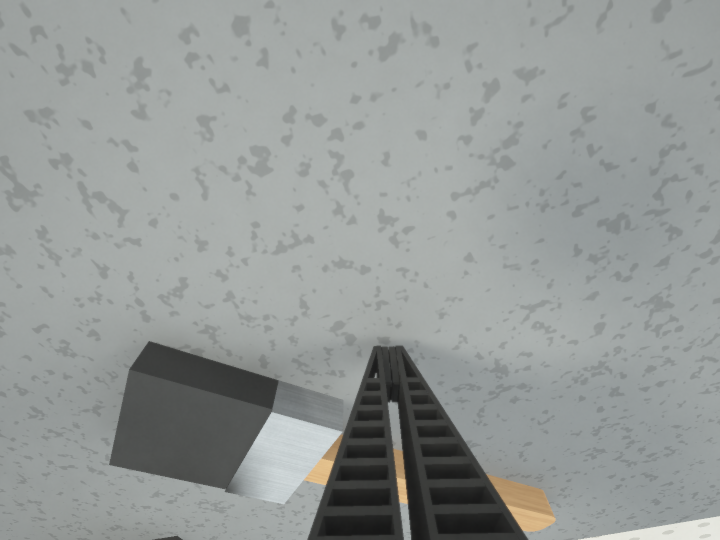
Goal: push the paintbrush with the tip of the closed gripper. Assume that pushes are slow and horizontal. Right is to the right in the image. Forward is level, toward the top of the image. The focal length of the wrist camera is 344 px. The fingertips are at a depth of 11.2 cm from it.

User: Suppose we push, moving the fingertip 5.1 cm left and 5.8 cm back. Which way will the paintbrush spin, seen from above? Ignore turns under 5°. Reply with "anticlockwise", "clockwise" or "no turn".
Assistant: anticlockwise

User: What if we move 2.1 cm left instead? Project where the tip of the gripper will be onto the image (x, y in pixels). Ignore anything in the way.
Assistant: [323, 356]

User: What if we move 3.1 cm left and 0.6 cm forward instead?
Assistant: [289, 343]

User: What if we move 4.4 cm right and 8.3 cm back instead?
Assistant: [474, 481]
